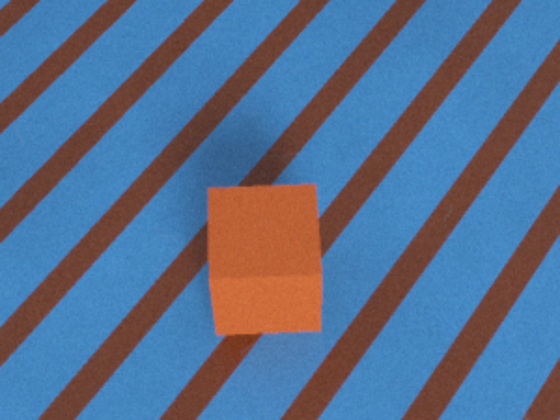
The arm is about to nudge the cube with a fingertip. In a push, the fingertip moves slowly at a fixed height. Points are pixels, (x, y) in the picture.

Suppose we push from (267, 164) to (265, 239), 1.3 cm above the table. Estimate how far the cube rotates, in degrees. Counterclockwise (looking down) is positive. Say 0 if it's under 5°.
0
